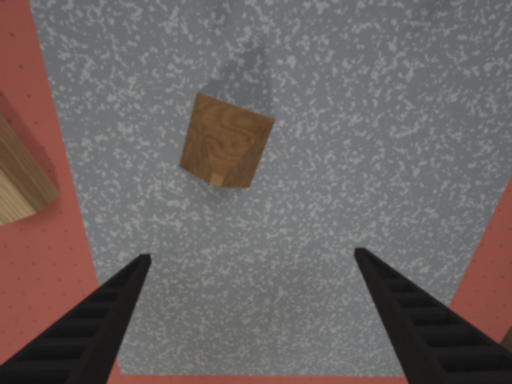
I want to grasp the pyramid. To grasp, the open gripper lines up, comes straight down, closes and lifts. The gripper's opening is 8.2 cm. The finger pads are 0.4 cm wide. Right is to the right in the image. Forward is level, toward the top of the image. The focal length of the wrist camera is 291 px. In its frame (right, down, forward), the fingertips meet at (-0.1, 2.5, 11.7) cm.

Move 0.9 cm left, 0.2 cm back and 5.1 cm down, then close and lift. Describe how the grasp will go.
The fingers miss it, and close on air.

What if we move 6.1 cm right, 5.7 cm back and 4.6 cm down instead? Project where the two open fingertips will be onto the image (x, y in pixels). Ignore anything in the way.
(284, 279) and (412, 275)

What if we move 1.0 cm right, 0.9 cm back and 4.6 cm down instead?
(197, 217) and (343, 213)

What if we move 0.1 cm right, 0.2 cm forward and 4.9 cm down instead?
(178, 197) and (327, 193)

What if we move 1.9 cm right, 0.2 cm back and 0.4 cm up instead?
(196, 267) and (403, 261)

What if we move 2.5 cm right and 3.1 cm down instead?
(219, 216) and (383, 212)

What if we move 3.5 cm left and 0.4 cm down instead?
(68, 252) and (267, 246)

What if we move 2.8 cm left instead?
(81, 258) and (286, 252)
